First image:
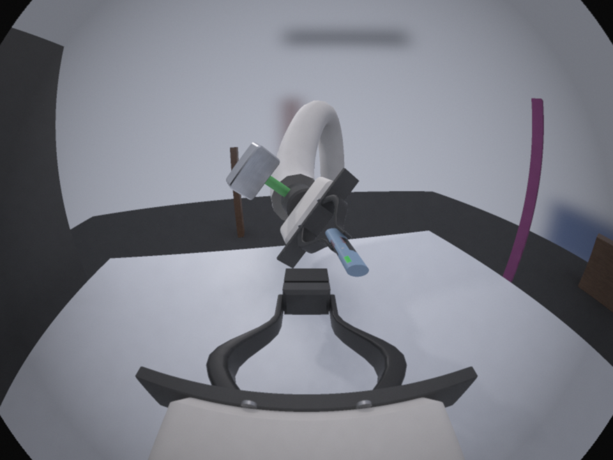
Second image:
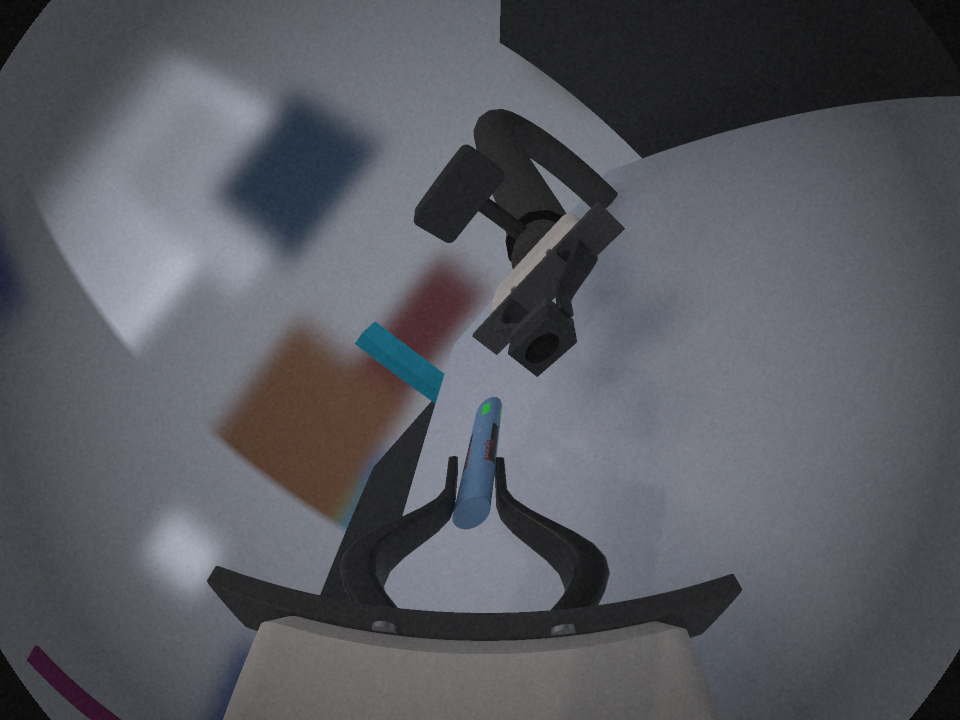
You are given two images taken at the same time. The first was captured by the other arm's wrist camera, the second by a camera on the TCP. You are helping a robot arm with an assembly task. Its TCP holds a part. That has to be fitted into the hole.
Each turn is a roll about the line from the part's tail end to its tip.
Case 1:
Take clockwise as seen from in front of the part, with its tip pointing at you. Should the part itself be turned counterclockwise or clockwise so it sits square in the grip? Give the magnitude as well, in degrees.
25.9 degrees clockwise
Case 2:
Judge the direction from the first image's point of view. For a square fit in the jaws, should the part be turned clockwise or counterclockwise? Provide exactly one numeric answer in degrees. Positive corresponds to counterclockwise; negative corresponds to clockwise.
-25.9
